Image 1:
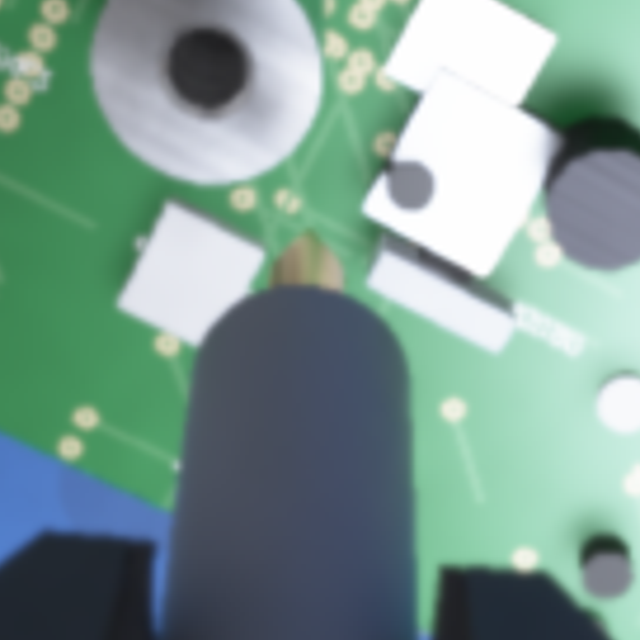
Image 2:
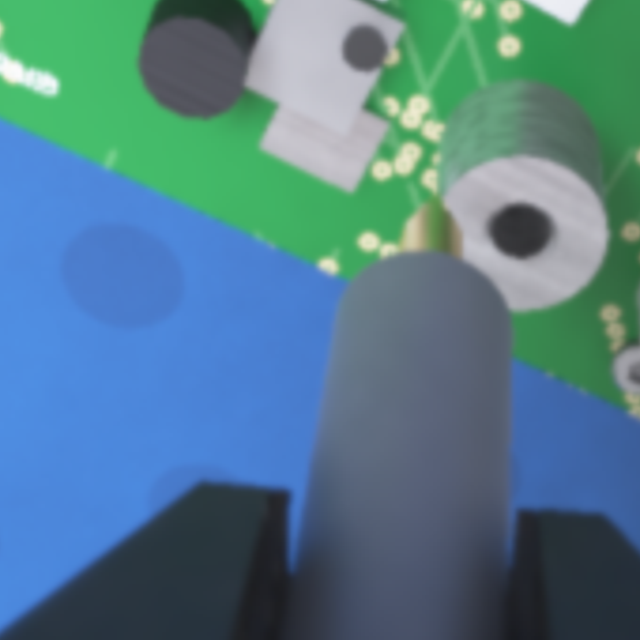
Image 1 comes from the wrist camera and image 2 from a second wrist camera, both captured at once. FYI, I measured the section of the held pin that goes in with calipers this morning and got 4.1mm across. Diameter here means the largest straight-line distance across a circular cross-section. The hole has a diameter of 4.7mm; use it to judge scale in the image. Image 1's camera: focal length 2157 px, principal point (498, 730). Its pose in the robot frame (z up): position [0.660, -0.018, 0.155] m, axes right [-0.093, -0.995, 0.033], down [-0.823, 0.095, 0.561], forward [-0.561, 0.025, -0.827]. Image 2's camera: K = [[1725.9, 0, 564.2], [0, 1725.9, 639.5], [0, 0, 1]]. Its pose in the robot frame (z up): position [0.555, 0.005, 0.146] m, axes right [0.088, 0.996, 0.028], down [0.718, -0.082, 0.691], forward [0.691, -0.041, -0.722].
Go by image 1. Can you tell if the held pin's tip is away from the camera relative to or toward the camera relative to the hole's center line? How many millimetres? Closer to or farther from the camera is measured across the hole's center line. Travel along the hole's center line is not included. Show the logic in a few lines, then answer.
Image 1: tip at (309, 231), hole at (206, 71)
Image 2: tip at (437, 196), hole at (520, 236)
Let g be the gap along the axis, d the offset away from image 1's camera, and s the offset to the right in image 1
s ≈ 7.3 mm
In image 1 it looks 6.7 mm out along the axis: 0.31 g + 0.95 d - 0.09 s = 6.7
In image 2 it looks -2.7 mm out along the axis: 0.51 g - 0.84 d - 0.2 s = -2.7
Solving: g = 6.7 mm, d = 5.6 mm
=> away, 5.6 mm
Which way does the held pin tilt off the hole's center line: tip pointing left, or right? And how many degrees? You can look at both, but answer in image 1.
left, 2°
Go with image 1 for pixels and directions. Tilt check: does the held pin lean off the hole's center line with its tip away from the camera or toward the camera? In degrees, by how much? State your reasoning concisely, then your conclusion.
Tip at (309, 231)
30 mm back along its center line: (295, 509)
If it were straight, that would be at (283, 477)
The difference has a component of 28.9 px away from the camera
At about 19.52 px/mm, that's 28.9 / 19.52 = 1.5 mm
Its back end leans asin(1.5 / 30) = 3° that way, so its tip points toward the camera
=> toward, 3°
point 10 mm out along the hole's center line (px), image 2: (522, 309)
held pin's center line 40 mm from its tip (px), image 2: (403, 544)
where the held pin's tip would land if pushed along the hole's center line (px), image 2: (439, 150)
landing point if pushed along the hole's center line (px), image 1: (313, 190)
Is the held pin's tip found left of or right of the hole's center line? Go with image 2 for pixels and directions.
left
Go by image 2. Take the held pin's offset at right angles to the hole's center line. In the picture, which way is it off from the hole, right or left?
left
